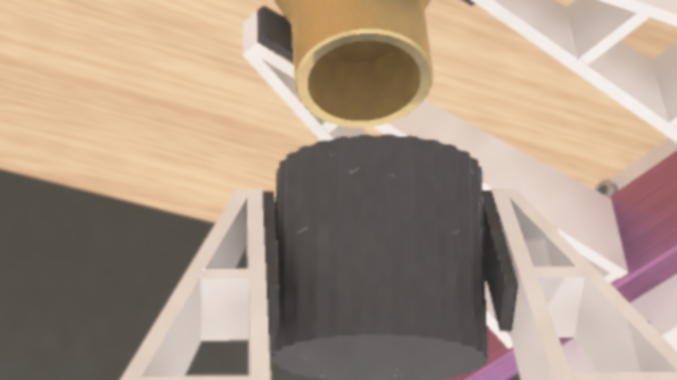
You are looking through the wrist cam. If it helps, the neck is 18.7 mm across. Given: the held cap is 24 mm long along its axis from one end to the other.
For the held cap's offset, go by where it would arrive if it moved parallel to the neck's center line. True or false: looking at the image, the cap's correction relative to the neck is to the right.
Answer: False
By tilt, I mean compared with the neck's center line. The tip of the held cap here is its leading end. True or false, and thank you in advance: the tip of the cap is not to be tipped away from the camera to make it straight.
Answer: False
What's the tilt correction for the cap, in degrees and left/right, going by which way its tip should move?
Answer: 5° left
